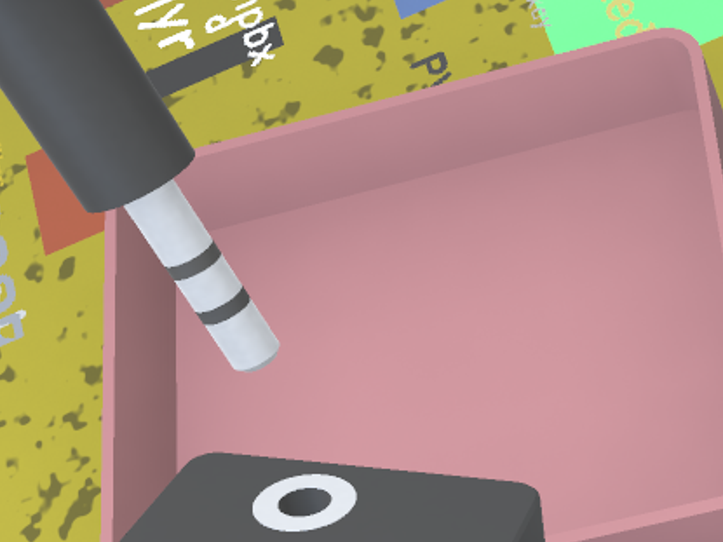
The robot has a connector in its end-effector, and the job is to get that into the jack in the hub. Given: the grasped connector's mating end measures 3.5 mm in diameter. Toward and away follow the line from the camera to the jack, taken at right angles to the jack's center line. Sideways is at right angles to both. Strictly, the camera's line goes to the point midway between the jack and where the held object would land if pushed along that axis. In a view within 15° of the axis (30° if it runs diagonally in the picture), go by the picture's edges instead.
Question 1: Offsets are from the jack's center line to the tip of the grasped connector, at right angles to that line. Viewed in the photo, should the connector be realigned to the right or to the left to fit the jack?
Right
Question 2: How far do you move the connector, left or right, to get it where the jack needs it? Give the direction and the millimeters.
1 mm right
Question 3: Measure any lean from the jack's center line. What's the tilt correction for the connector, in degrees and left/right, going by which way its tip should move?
20° left
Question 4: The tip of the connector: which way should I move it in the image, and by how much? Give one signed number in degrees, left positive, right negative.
20°
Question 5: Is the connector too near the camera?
No
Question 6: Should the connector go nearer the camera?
Yes
